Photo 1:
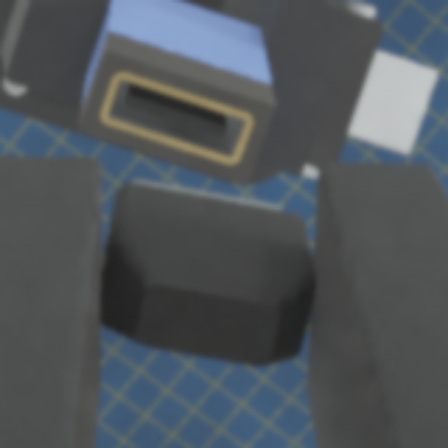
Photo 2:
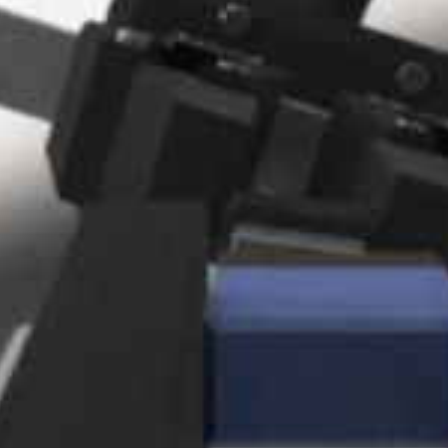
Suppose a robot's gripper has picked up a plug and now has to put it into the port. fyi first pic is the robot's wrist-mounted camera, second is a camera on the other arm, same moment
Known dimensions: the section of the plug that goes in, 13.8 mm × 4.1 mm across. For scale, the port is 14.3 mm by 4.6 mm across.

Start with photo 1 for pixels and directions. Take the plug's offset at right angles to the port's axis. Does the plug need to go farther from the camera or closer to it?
Closer to the camera, by 0.9 mm.

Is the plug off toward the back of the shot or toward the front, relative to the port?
Toward the back

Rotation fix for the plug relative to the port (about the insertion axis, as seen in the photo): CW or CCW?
CW

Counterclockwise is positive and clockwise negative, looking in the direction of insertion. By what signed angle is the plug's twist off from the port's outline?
+8°

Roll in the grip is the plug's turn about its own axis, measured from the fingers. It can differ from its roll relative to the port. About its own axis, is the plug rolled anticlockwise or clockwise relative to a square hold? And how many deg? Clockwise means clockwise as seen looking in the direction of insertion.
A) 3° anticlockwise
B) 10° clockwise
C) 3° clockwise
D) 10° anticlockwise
B
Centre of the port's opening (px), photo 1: x=176, y=118
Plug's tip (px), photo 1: x=203, y=212
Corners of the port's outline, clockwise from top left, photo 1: x=120, y=78, x=247, y=120, x=232, y=158, x=106, y=117
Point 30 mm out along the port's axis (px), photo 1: x=178, y=213
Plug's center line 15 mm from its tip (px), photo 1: x=205, y=269
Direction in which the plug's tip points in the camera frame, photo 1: [0.00, -0.31, 0.95]
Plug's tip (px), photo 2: x=296, y=262
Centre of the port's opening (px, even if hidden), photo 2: x=326, y=304
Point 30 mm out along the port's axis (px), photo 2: x=319, y=259
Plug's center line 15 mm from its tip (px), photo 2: x=297, y=241
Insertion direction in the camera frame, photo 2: [0.00, 0.15, -0.99]
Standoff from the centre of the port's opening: 27.5 mm
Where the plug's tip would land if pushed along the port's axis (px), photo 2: x=299, y=304
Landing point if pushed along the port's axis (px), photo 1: x=198, y=125

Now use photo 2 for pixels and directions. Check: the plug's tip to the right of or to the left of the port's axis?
Left

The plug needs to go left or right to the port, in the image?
Right
